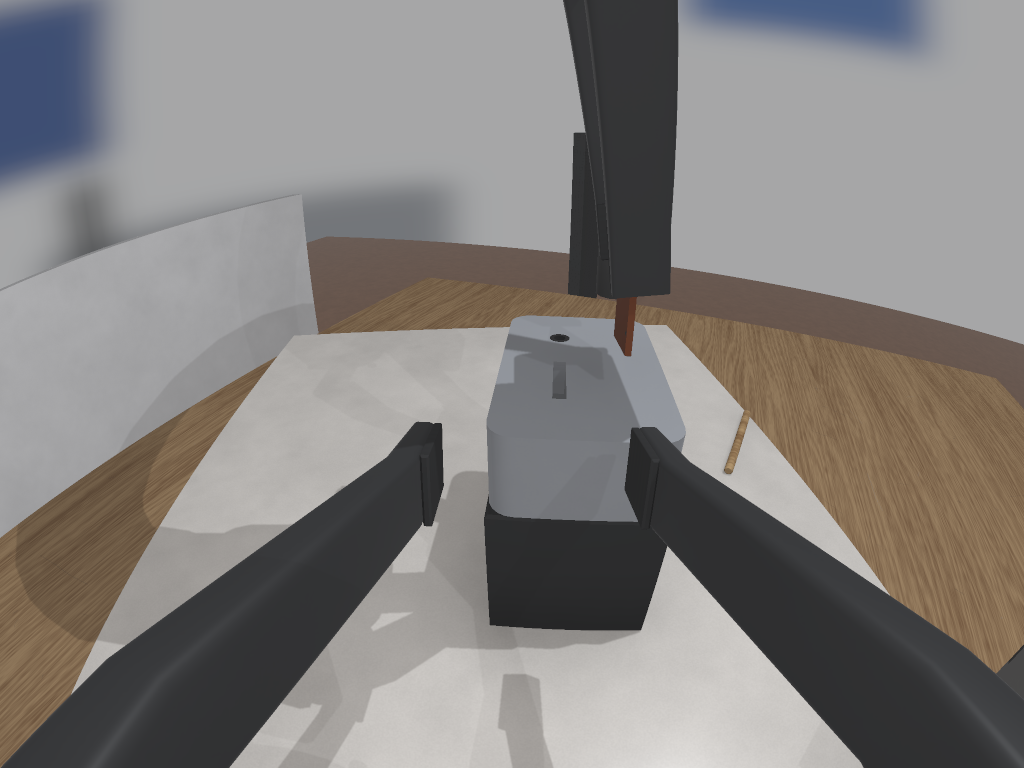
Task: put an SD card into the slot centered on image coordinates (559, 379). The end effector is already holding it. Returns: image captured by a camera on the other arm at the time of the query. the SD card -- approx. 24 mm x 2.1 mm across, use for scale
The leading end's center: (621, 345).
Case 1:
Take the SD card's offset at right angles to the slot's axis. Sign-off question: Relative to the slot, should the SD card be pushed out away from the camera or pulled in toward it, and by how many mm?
In toward the camera, 6.3 mm
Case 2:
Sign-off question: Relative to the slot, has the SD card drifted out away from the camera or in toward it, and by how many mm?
Out away from the camera, 6.3 mm
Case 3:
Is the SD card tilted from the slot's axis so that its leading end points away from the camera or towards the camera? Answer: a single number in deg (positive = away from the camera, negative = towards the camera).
-8
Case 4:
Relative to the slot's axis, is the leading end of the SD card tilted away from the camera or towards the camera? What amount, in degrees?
8 deg towards
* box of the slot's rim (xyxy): [552, 361, 566, 399]
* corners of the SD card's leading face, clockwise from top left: (613, 335), (619, 336), (631, 356), (624, 356)
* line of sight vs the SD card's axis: 75 deg
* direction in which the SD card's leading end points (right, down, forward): [-0.03, 0.94, 0.34]
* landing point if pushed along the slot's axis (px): (618, 375)
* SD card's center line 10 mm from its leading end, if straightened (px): (624, 316)
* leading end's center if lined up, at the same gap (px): (561, 348)
